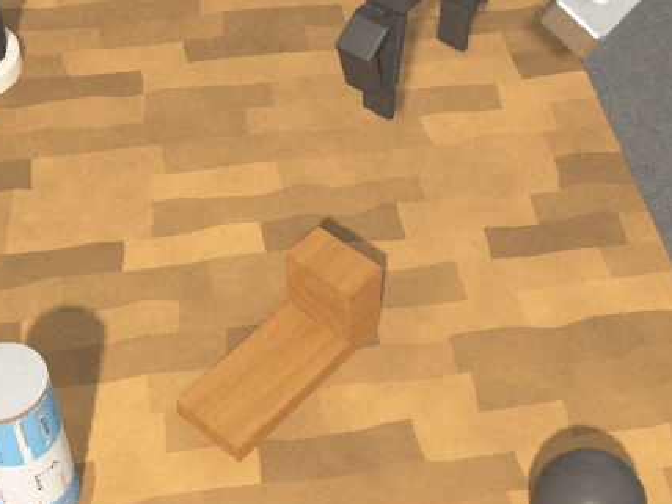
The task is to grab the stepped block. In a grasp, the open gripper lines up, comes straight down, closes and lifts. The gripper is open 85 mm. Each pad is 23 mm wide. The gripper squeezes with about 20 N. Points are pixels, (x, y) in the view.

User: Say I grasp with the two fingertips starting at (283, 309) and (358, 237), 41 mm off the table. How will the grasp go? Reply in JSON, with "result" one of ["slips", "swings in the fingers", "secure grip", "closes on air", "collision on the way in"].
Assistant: {"result": "secure grip"}
